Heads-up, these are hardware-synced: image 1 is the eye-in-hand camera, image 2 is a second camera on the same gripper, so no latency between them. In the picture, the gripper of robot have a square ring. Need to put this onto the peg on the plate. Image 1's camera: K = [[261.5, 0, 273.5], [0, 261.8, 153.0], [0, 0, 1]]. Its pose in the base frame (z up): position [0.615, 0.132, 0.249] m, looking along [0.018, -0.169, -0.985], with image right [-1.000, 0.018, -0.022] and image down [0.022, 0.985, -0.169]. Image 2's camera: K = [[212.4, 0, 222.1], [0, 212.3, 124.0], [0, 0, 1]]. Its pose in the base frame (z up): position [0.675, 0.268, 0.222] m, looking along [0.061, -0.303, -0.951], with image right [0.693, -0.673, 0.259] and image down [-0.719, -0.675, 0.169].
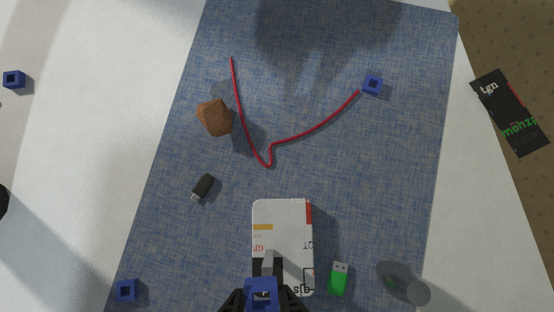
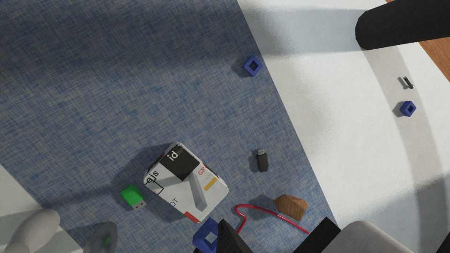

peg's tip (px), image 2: (201,206)
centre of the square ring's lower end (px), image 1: (262,291)
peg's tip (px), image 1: (266,272)

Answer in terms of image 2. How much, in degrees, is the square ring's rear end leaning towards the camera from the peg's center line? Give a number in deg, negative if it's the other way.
9.7

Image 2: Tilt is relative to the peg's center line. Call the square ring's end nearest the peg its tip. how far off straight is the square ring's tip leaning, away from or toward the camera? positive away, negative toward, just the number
+9.7°
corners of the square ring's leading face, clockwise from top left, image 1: (244,277), (276,275), (279,306), (247,308)
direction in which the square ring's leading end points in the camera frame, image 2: [-0.10, -0.04, 0.99]
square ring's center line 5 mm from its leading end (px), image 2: (211,238)
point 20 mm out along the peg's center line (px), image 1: (264,282)
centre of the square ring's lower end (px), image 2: (210,234)
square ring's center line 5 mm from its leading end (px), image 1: (261,297)
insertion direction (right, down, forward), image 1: [0.02, 0.17, 0.99]
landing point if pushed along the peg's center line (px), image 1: (265,273)
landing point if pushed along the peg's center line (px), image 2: (202,205)
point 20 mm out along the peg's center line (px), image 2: (206,221)

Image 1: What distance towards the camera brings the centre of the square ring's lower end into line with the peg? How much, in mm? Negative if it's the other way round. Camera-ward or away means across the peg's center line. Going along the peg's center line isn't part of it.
0
